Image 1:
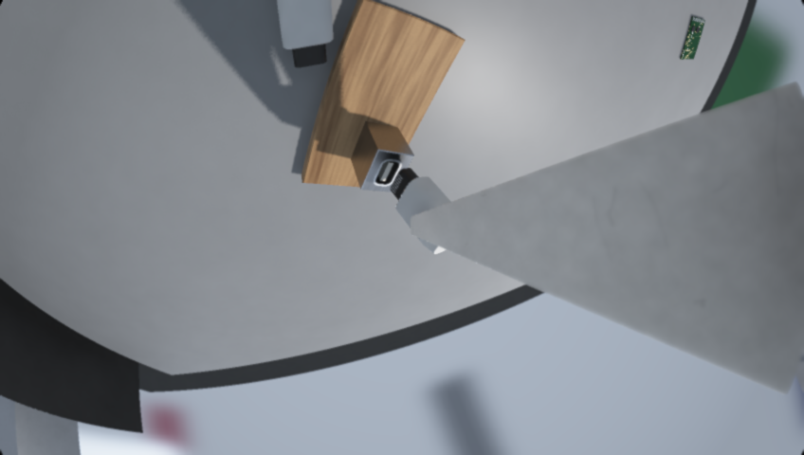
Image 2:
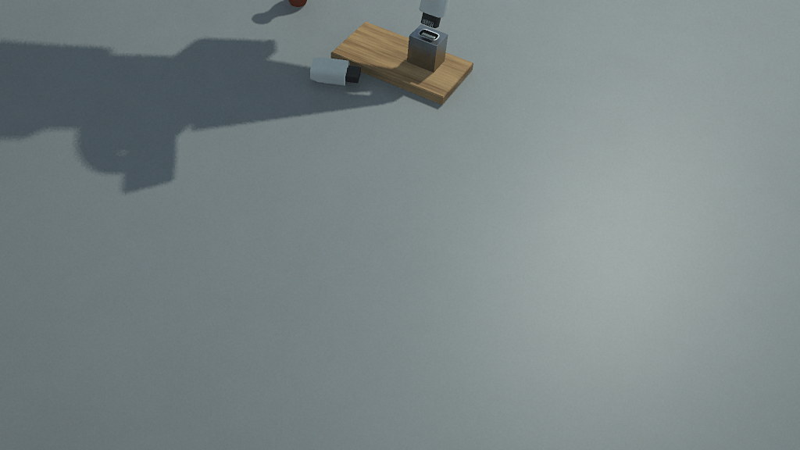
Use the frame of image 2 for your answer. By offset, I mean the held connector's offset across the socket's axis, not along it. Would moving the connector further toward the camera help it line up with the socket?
Yes
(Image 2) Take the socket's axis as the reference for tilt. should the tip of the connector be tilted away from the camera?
yes
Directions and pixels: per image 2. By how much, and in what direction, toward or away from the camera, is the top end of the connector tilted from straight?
15° away from the camera
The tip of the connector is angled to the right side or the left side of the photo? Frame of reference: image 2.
It is angled to the left side.
